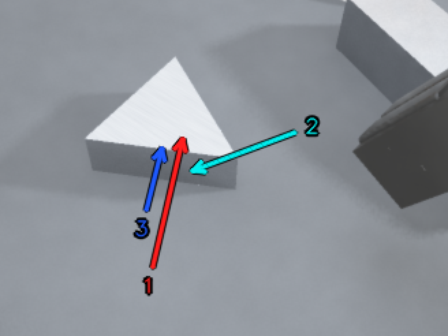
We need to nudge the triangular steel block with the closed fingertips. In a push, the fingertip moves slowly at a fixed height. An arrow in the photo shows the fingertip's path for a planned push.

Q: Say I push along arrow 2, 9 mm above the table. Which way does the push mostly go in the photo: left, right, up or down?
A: left

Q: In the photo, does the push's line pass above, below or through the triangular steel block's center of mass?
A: Below it

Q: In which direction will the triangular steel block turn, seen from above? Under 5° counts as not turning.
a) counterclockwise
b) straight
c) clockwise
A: c
